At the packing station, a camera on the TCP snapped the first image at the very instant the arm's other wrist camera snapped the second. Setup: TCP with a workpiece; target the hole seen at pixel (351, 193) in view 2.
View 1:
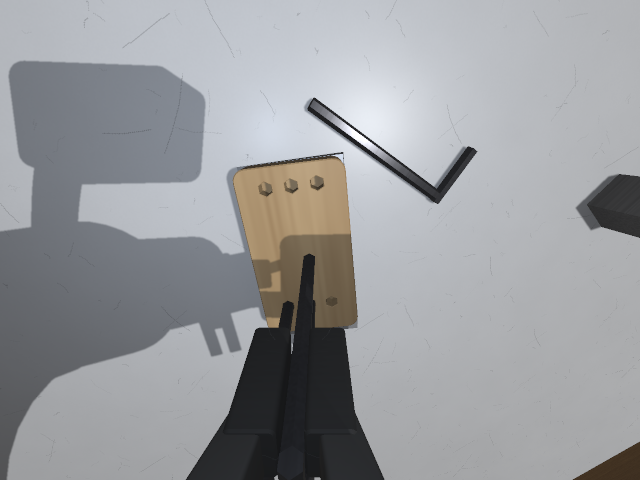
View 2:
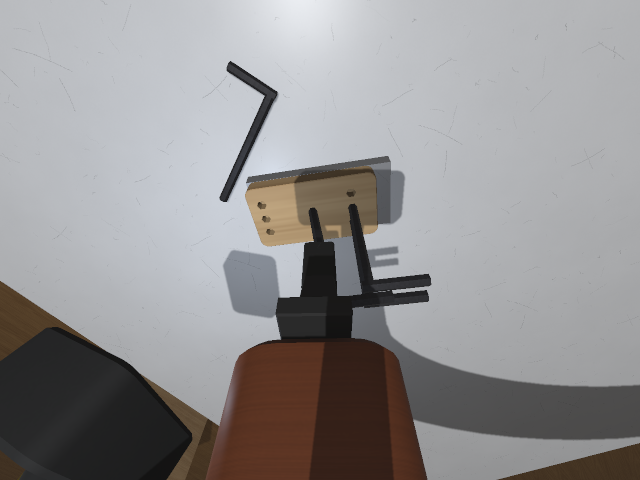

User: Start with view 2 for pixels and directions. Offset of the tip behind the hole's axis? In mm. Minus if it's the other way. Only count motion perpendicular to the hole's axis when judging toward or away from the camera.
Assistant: +9
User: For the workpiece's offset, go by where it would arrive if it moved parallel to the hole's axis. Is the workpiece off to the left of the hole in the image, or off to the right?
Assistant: It's off to the left.
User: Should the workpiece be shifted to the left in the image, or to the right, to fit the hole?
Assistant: It should be shifted to the right.
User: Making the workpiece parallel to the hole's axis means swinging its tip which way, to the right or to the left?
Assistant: Right
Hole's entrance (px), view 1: (331, 301)
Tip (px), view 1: (309, 258)
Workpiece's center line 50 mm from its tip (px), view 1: (301, 348)
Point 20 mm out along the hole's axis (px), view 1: (333, 328)
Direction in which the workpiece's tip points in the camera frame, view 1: [0.01, -0.49, 0.87]
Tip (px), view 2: (312, 210)
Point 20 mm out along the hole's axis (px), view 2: (354, 208)
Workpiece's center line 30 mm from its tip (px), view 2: (318, 237)
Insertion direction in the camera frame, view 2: [-0.01, -0.61, 0.80]
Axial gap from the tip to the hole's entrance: 3 mm
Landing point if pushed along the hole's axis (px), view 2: (312, 208)
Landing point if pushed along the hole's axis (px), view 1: (309, 256)
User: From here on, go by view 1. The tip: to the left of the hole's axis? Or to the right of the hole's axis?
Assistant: Left
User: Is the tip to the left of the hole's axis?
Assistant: Yes
